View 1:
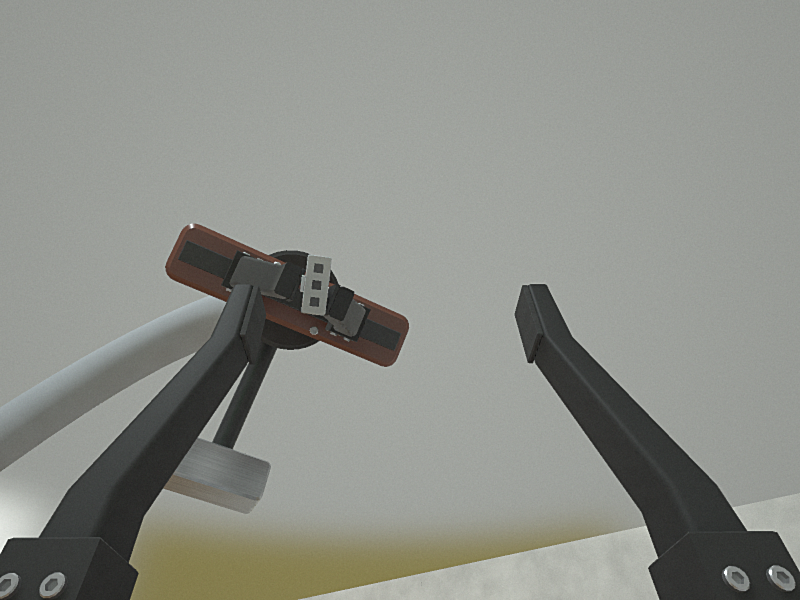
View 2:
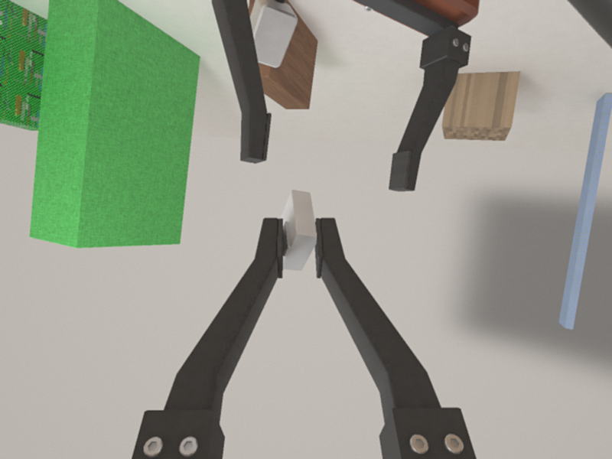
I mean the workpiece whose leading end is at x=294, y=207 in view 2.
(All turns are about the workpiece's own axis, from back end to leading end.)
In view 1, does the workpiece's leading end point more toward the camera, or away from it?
Toward
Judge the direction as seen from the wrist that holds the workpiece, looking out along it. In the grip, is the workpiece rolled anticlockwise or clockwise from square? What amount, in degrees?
Clockwise, 16.9°
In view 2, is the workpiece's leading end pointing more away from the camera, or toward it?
Away
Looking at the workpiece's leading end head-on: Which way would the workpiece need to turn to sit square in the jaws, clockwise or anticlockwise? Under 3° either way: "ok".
Clockwise
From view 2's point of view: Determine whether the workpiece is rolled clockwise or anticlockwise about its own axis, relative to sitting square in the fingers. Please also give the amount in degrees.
Clockwise, 16.9°
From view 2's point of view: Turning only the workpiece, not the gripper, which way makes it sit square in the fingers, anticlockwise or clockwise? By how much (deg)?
Anticlockwise, 16.9°
